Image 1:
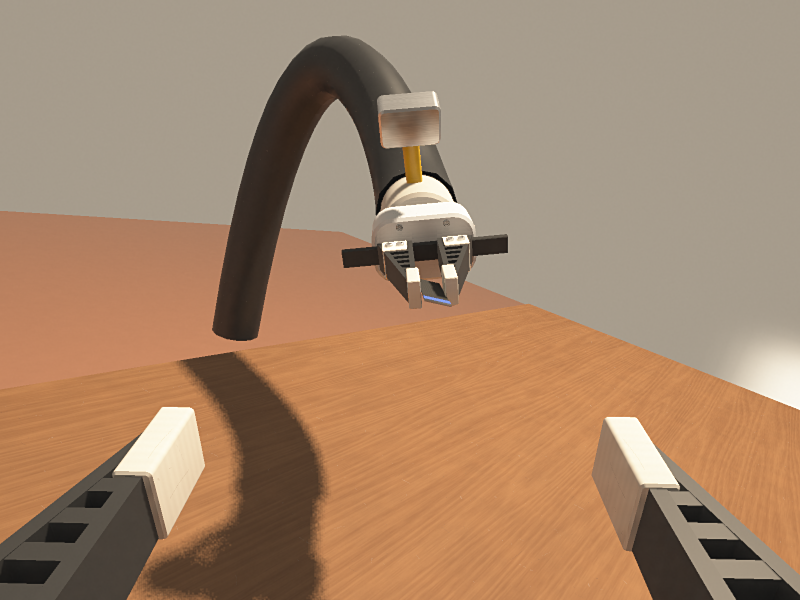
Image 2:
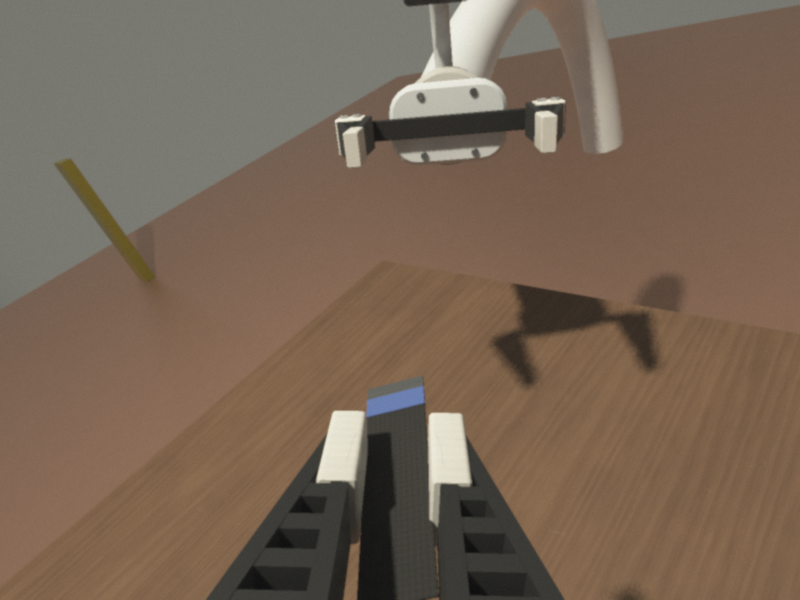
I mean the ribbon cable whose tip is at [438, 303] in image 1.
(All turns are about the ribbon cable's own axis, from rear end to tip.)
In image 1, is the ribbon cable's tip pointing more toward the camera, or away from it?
toward
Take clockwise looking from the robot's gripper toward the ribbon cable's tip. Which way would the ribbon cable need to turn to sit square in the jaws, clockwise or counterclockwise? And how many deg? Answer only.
clockwise, 18.9 degrees
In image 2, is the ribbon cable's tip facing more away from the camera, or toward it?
away
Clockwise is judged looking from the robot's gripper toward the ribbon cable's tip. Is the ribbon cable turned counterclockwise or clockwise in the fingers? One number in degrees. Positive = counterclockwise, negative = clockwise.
18.9
